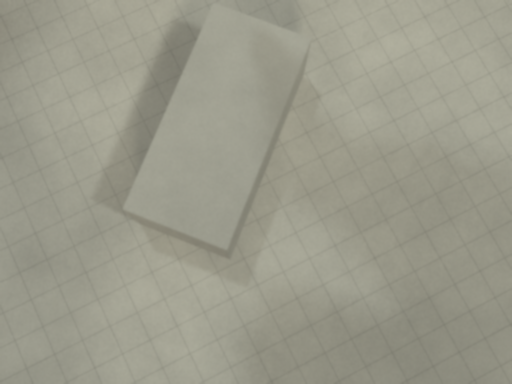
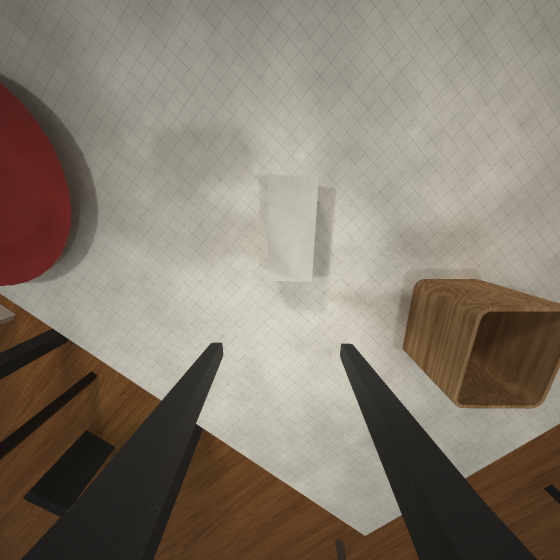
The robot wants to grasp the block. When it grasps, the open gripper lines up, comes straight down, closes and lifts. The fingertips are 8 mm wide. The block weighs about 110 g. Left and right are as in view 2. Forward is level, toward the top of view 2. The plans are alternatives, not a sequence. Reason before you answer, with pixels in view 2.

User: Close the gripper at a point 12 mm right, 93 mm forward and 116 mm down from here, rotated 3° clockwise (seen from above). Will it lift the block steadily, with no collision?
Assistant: Open fingertips: [264, 179] and [326, 182]
Their height above the table: 13 mm
Way in: clear.
The fingers overlap it by 24 mm from their tips.
Width at the pads: 39 mm
Once gripped, the pads press on it head-on.
Weight: about 110 g
Center of mass: [290, 231], 42 mm horizontally from the middle of where it's gripped
The pads can hold that.
Answer: Yes.

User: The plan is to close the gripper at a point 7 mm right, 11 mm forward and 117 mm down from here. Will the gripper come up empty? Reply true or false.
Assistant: Open fingertips: [261, 270] and [316, 270]
Their height above the table: 12 mm
Way in: clear.
The fingers overlap it by 25 mm from their tips.
Width at the pads: 39 mm
Once gripped, the pads press on it head-on.
Weight: about 110 g
Center of mass: [290, 231], 40 mm horizontally from the middle of where it's gripped
The pads can hold that.
Answer: false

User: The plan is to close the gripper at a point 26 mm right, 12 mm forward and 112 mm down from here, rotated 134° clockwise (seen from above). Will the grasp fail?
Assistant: Open fingertips: [288, 289] and [329, 249]
Their height above the table: 17 mm
Way in: clear.
The fingers overlap it by 20 mm from their tips.
They meet a corner or a slope.
That's too steep for friction to hold.
Answer: Yes
